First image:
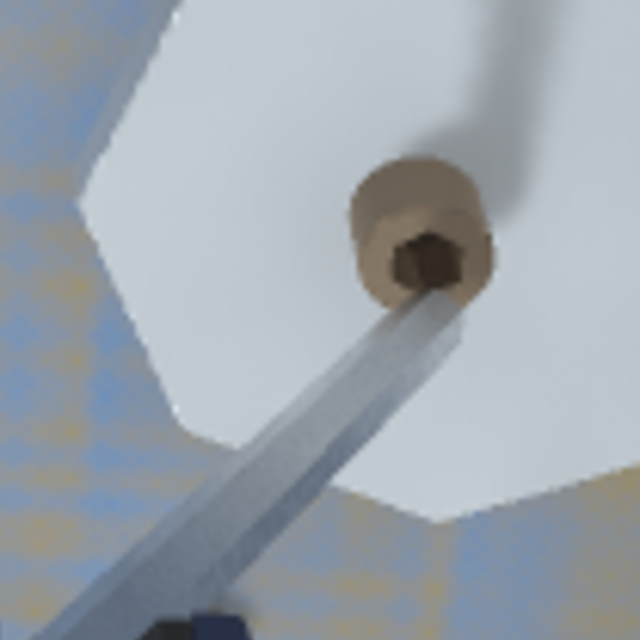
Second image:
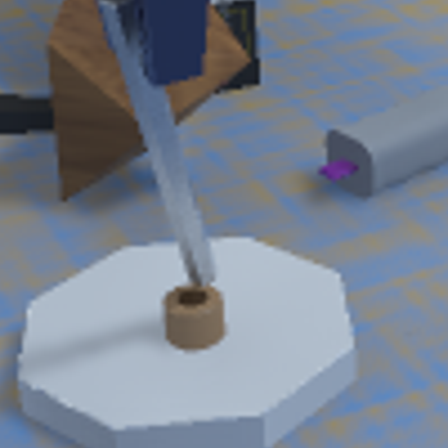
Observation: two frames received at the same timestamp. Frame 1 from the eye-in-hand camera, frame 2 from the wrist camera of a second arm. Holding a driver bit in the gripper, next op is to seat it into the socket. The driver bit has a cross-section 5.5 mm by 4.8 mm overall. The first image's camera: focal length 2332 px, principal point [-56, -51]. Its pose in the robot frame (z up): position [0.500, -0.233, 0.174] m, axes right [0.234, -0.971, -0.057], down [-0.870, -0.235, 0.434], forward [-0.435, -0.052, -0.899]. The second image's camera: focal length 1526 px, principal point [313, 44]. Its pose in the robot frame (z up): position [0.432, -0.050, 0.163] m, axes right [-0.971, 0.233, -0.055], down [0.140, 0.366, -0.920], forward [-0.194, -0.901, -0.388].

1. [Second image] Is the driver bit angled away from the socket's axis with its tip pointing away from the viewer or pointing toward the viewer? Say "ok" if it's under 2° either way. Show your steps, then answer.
If it were straight, the driver bit would be seen about 59° from end-on
It's seen about 31° from end-on
Its rear end leans 59 - 31 = 28° toward the viewer, so its tip points away from the viewer
Final answer: away
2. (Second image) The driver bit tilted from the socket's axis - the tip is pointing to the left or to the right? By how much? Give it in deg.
6° right
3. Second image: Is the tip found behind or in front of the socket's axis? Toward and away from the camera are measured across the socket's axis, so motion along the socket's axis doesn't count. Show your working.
The second image: tip at [203, 274], socket at [192, 298]
The first image: tip at [434, 319], socket at [427, 264]
Let g be the gap along the axis, d the offset away from the second image's camera, and s the offset to the right in the second image
s ≈ 2.4 mm
In the second image it looks 3.9 mm out along the axis: 0.85 g + 0.53 d = 3.9
In the first image it looks -0.4 mm across the axis (right is positive): 0.81 d - 0.59 s = -0.4
Solving: g = 3.8 mm, d = 1.3 mm
Final answer: behind
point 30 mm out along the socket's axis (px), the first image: [484, 509]
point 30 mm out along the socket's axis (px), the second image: [177, 149]
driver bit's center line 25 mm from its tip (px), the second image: [180, 201]
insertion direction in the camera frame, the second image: [0.05, 0.92, 0.39]
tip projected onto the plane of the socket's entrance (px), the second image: [205, 292]
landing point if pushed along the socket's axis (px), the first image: [428, 292]
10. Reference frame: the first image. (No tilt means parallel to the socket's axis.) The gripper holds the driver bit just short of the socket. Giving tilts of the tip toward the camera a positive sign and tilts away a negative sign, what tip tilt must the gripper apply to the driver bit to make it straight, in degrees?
+23°
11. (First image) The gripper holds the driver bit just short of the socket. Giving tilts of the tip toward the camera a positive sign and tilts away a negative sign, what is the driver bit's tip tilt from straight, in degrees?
-23°
